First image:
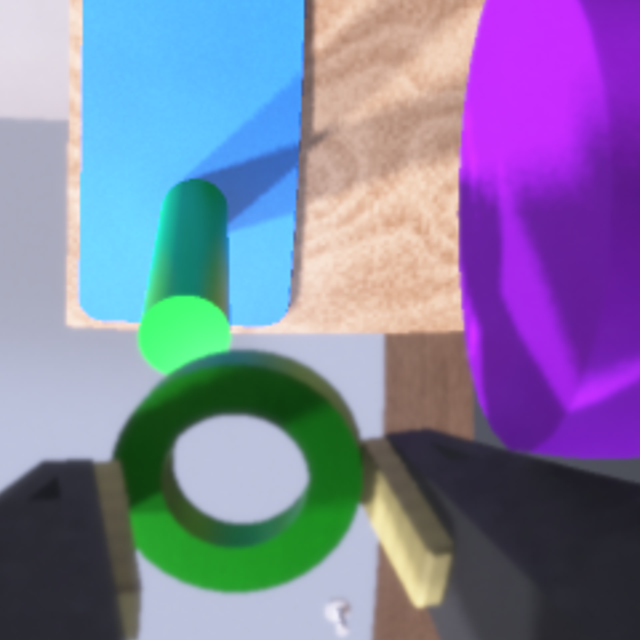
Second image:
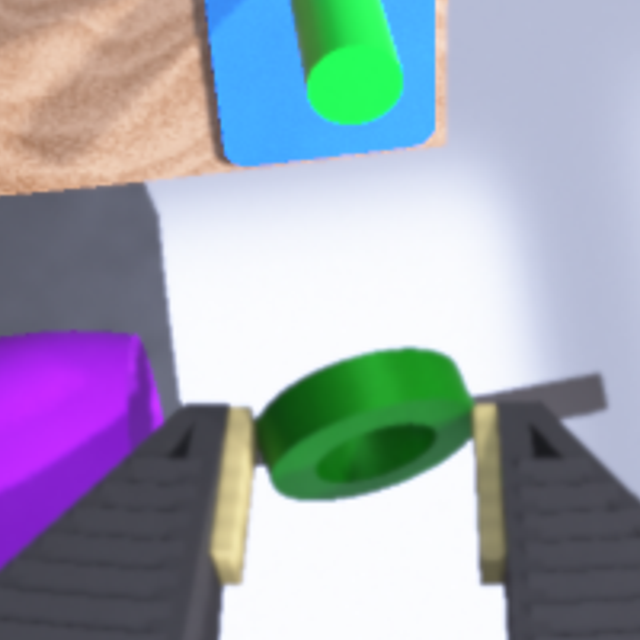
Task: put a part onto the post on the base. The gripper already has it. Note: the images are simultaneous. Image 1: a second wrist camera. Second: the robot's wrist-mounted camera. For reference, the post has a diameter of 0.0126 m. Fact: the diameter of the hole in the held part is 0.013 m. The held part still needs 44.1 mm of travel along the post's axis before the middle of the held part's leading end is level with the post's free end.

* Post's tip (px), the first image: (184, 337)
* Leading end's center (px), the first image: (242, 461)
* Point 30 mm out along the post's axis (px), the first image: (172, 451)
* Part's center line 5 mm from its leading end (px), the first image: (235, 478)
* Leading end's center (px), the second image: (357, 401)
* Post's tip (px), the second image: (355, 86)
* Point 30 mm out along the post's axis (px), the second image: (396, 248)
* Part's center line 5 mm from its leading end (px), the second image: (372, 443)
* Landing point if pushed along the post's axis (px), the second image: (306, 140)
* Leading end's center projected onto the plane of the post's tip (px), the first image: (237, 286)

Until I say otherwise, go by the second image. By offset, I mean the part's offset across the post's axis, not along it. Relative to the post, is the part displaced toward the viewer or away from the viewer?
Away from the viewer

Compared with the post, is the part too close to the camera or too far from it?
Too far

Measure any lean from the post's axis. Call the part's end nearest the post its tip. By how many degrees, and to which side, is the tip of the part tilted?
6.7° to the left

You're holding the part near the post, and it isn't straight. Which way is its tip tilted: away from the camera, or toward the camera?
toward

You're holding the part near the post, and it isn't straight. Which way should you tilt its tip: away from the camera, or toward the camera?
away

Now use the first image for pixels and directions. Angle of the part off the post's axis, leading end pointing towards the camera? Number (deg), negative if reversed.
-13.4
